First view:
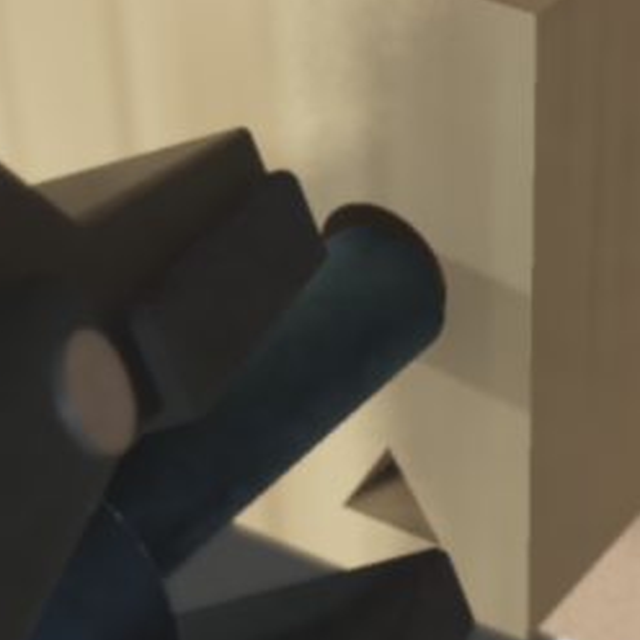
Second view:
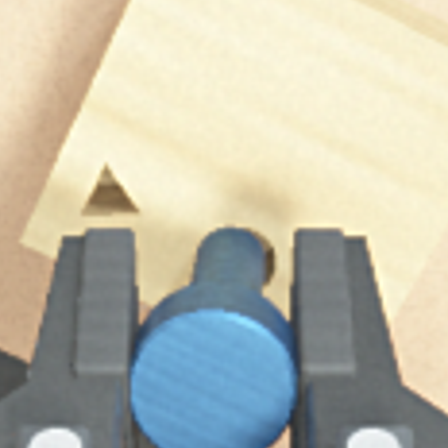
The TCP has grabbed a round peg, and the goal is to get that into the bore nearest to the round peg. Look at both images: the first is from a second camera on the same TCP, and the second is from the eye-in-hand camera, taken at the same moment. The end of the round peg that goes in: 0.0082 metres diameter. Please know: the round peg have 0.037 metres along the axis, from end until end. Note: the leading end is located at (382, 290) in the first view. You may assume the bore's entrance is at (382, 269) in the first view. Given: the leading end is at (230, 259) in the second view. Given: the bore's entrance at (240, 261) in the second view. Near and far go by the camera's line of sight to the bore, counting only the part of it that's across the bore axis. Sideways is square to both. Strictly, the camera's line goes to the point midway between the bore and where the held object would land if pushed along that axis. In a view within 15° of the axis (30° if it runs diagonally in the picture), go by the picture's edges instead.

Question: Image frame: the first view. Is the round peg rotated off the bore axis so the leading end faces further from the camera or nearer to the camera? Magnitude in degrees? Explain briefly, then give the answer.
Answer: If it were straight, the round peg would be seen about 49° from end-on
It's seen about 47° from end-on
Its back end leans 49 - 47 = 2° nearer to the camera, so its leading end points further from the camera
Final answer: 2° further
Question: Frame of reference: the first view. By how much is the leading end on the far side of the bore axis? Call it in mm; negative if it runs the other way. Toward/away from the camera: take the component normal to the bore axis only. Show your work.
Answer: The first view: leading end at (382, 290), bore at (382, 269)
The second view: leading end at (230, 259), bore at (240, 261)
Let g be the gap along the axis, d the offset away from the first view's camera, and s the offset downward in the first view
s ≈ 0.9 mm
In the first view it looks 0.8 mm out along the axis: 0.75 g + 0.67 d = 0.8
In the second view it looks -0.1 mm out along the axis: 0.31 g - 0.81 d + 0.5 s = -0.1
Solving: g = 0.3 mm, d = 0.8 mm
Final answer: 0.8
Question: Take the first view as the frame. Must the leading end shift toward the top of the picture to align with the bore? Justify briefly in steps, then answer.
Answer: Leading end at (382, 290), bore at (382, 269)
Gap along the axis ≈ 0.3 mm
Pushed straight in, it lands at (385, 288)
Its miss has a component of 16.8 px toward the bottom of the picture
Scale that way ≈ 17.77 px/mm
Offset = 16.8 / 17.77 = 0.9 mm
Final answer: Yes
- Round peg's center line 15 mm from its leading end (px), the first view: (216, 428)
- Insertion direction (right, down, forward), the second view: [0.07, -0.37, 0.93]
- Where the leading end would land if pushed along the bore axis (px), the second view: (230, 258)
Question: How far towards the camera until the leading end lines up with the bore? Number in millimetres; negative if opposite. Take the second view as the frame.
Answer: -0.2
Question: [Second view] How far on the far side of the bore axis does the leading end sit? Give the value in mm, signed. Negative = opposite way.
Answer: -0.2
